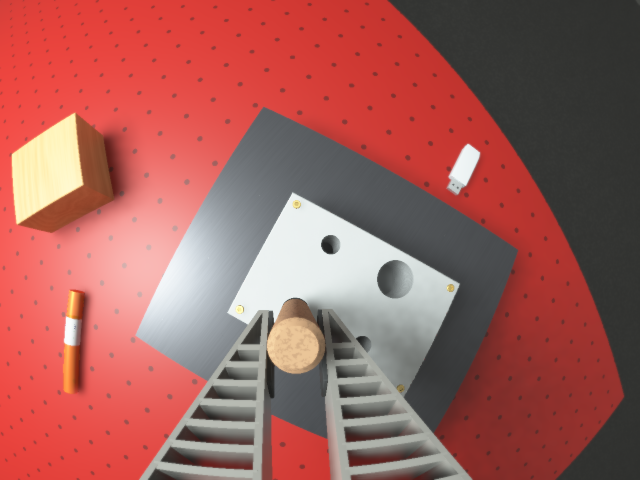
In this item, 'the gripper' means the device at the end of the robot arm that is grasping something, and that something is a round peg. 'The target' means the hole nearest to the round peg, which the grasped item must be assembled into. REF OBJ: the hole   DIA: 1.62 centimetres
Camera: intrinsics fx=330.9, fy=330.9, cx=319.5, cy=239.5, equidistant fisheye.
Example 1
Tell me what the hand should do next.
It's lined up and straight, so slide it straight in.
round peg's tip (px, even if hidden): (295, 313)
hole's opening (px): (295, 311)
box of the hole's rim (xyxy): [281, 297, 309, 325]
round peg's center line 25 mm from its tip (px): (295, 318)
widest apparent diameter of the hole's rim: 29 px
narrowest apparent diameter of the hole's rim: 28 px
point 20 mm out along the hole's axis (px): (295, 315)
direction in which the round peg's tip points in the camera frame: [-0.08, 0.12, 0.99]
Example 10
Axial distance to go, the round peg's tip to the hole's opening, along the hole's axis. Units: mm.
Can't tell exactly from nearly end-on: probably 0 to 15 mm. A look from the side would help.
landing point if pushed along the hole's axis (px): (295, 311)
